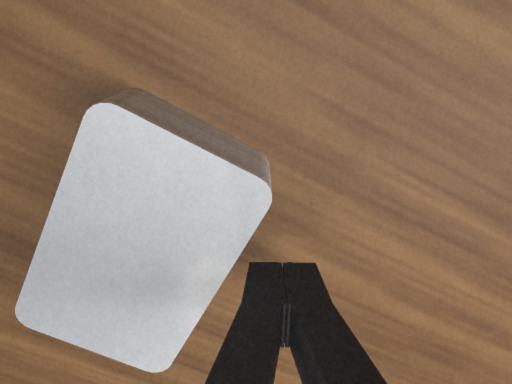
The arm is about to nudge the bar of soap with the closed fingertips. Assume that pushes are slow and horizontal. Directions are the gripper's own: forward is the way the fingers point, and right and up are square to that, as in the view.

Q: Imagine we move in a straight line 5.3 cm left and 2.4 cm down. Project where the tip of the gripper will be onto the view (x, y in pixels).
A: (136, 334)

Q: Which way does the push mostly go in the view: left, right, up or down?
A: left

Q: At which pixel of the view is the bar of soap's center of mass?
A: (145, 239)

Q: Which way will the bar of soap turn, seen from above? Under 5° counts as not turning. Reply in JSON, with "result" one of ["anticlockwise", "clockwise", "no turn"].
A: {"result": "clockwise"}

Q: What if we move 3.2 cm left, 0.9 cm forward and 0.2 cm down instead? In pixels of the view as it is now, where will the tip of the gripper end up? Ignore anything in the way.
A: (192, 269)

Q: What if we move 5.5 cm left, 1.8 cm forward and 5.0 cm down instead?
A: (151, 348)

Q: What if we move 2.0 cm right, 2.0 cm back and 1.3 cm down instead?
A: (349, 357)

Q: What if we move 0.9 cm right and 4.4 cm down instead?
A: (299, 374)
